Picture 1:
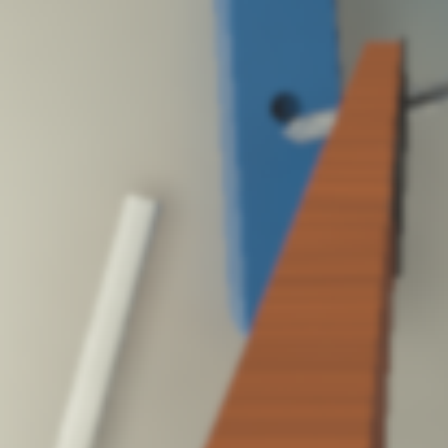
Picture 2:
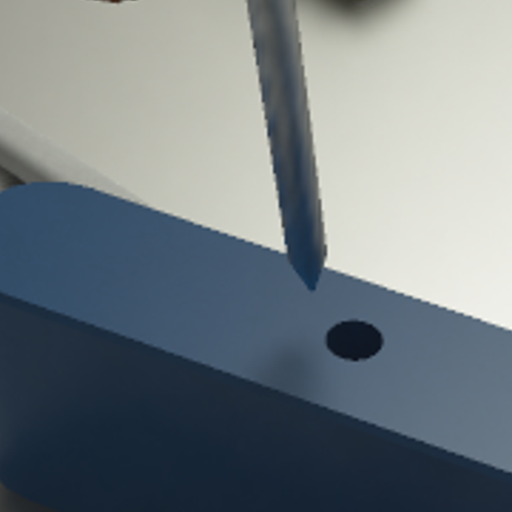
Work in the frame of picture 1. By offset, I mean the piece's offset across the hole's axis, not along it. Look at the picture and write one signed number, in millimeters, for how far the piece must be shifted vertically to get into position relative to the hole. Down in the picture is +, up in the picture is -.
-6 mm
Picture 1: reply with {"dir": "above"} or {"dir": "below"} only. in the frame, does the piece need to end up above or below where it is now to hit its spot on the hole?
{"dir": "above"}
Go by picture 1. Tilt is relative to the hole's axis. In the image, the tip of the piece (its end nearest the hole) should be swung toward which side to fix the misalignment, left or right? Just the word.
right
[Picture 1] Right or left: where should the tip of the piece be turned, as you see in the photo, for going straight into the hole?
right
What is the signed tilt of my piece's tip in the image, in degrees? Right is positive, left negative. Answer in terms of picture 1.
-16°
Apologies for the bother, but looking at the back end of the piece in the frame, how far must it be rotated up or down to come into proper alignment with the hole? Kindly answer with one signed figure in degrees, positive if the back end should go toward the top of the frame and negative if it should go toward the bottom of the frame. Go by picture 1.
-3°
